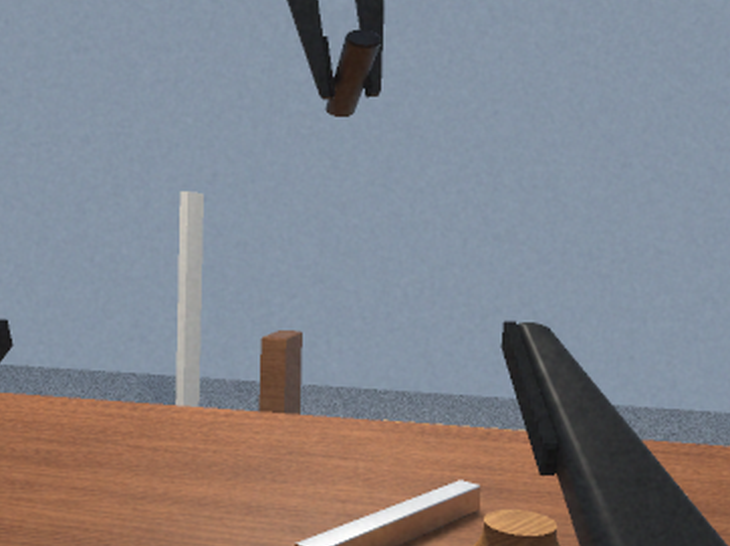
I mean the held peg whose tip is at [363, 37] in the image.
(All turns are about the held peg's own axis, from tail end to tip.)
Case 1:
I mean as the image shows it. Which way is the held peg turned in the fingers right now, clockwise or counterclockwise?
clockwise
